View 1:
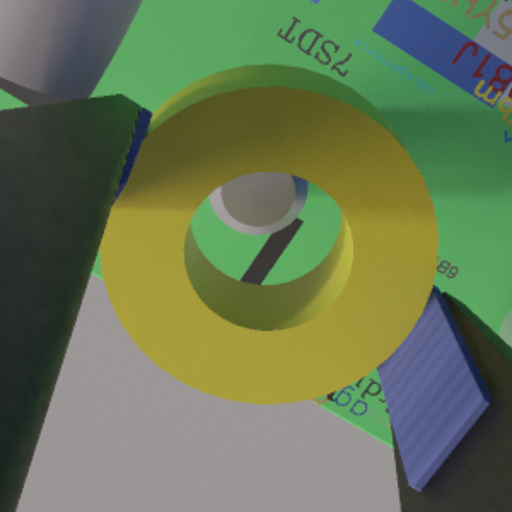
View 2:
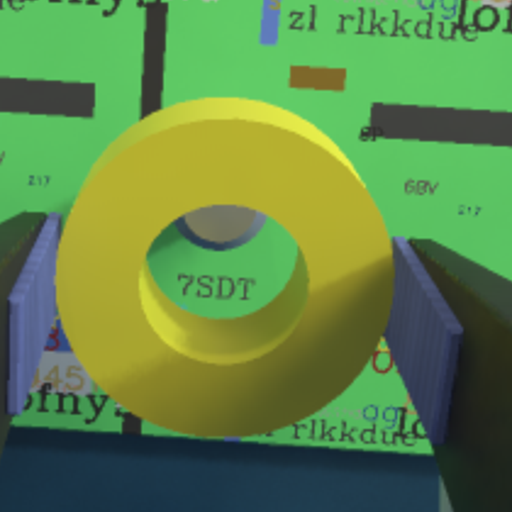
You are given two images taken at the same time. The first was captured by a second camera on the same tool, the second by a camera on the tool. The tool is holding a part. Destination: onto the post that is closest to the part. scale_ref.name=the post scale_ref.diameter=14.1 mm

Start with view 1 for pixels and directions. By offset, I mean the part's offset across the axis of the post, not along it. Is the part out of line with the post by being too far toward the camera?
Yes
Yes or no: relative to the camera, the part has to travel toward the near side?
No
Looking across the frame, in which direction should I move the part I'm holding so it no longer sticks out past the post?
To the left.
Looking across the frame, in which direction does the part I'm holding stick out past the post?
To the right.
